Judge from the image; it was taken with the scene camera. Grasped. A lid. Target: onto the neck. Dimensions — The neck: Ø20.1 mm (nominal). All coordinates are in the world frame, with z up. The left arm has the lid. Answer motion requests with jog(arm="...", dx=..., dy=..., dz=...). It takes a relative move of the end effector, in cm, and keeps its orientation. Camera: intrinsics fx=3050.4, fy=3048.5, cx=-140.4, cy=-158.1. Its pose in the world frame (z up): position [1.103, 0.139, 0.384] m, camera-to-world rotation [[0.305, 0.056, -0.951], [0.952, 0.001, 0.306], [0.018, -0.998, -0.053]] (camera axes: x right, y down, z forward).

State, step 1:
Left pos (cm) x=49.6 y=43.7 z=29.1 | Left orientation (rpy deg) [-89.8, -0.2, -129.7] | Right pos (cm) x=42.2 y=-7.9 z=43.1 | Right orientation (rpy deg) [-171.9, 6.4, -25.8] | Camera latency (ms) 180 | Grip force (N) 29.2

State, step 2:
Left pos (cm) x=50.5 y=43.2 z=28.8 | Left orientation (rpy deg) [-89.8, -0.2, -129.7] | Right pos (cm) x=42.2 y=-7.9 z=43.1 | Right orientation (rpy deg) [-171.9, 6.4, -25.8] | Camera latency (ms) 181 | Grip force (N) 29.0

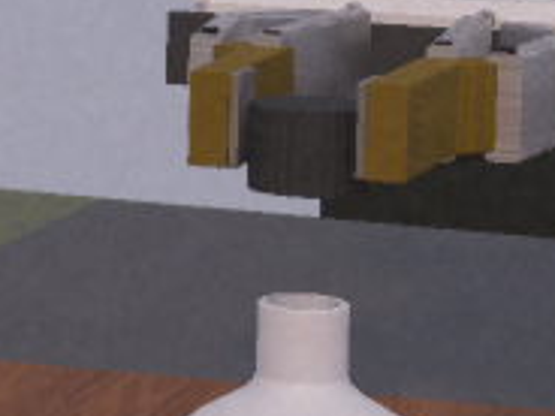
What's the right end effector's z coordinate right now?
43.1
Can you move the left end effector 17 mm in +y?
jog(arm="left", dx=0.0, dy=1.7, dz=0.0)
